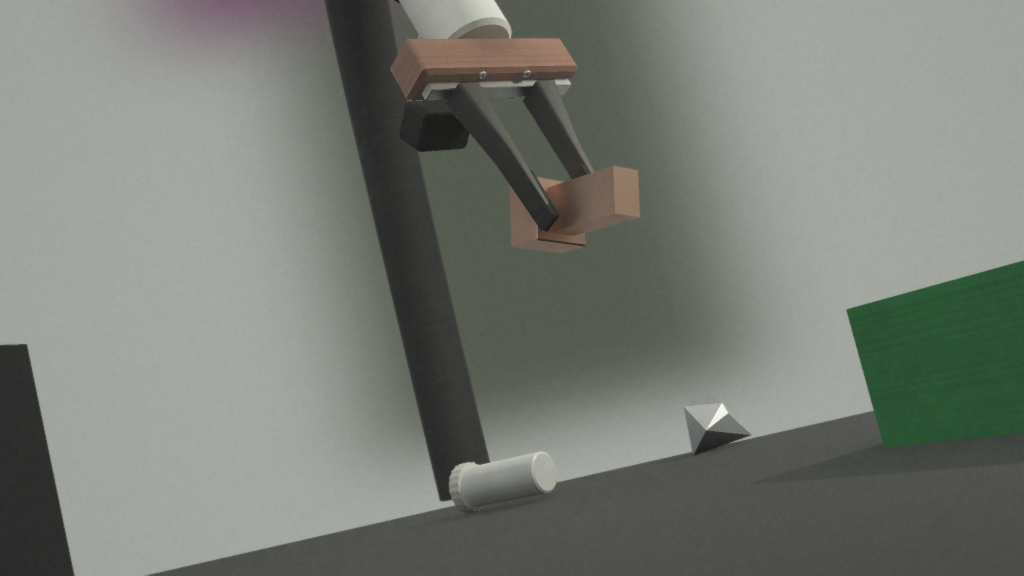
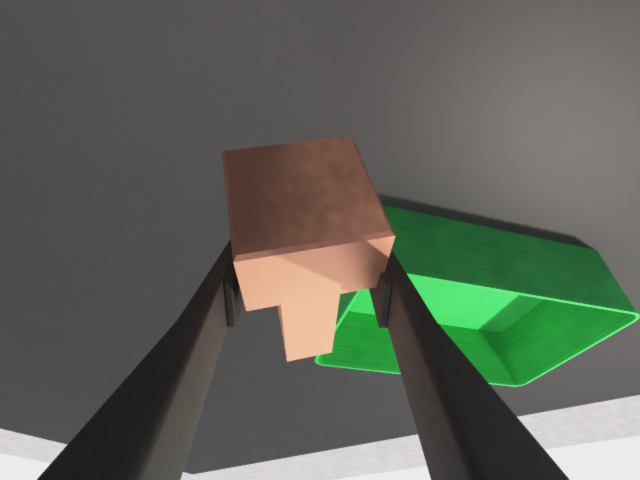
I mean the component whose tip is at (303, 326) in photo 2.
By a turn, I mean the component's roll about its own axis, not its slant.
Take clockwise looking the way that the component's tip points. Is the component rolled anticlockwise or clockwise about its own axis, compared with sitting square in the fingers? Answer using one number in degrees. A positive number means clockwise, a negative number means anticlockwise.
-12
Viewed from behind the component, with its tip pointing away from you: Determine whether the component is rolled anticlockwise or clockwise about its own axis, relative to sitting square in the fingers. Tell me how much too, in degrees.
12 degrees anticlockwise
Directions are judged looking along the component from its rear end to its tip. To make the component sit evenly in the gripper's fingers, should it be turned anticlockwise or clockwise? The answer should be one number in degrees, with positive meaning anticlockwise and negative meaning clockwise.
-12
